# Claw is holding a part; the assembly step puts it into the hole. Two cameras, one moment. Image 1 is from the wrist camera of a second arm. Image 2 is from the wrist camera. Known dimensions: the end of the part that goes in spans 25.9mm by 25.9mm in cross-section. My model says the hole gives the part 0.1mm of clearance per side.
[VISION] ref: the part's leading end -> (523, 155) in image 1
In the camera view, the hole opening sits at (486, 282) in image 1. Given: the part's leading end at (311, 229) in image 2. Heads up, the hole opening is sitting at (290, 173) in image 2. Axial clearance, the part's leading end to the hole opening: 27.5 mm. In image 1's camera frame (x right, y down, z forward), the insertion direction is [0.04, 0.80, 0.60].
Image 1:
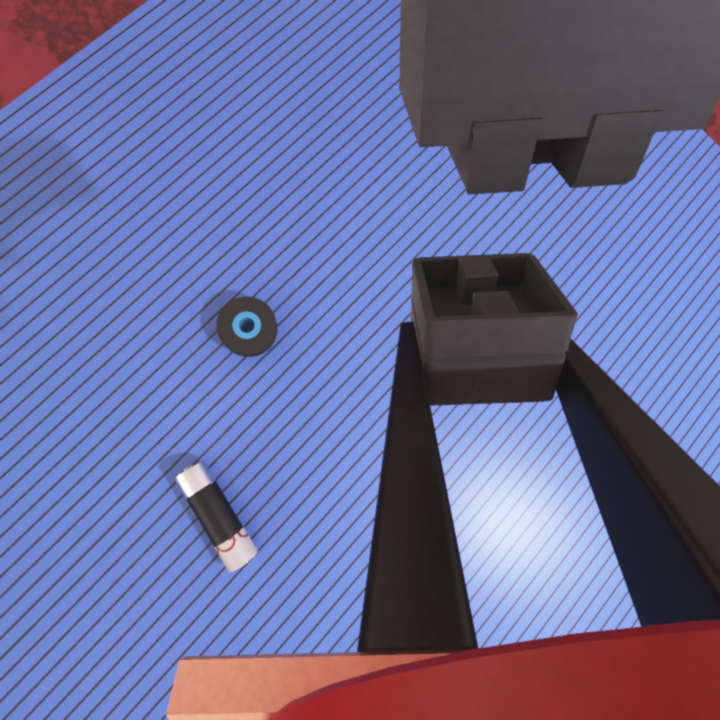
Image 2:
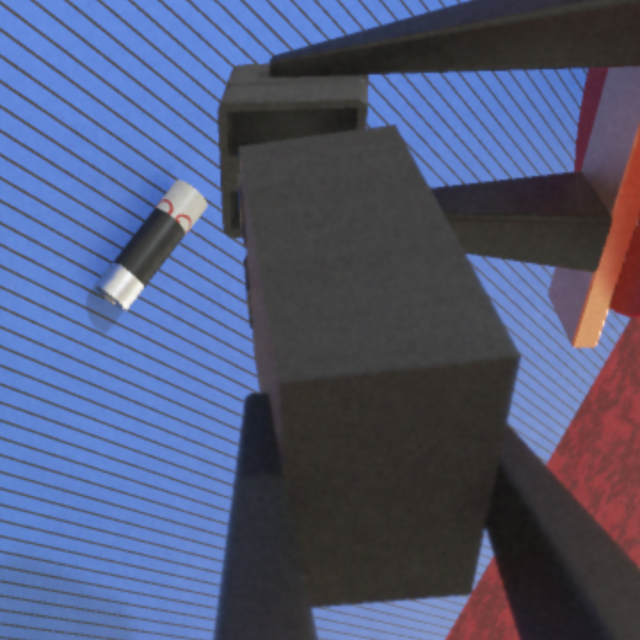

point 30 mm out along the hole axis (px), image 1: (507, 133)
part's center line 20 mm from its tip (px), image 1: (555, 11)
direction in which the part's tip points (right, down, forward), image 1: [0.04, 0.67, 0.74]
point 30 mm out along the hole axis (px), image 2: (278, 243)
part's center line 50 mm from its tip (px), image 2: (358, 398)
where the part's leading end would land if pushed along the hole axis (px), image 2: (318, 165)
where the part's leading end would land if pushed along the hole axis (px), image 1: (500, 295)
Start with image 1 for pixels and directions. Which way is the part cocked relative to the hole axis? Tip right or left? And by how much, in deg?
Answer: left, 3°
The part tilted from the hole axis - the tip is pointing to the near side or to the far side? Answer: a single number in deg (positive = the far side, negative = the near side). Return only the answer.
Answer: 10
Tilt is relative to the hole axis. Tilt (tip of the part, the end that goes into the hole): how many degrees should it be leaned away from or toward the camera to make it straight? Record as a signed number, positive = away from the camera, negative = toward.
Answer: -10°
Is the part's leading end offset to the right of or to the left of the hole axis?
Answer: right
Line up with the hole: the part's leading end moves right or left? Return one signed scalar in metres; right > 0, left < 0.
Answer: -0.0032
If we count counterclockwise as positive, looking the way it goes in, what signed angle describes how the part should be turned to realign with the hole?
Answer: -2°
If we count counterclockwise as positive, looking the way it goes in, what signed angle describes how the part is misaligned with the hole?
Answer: 2°
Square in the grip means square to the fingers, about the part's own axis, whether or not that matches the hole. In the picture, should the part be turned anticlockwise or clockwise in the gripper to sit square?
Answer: clockwise
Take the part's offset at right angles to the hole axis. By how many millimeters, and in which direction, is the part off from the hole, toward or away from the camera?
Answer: 5.1 mm toward the camera
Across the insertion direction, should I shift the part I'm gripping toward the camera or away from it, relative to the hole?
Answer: I should shift it away from the camera.
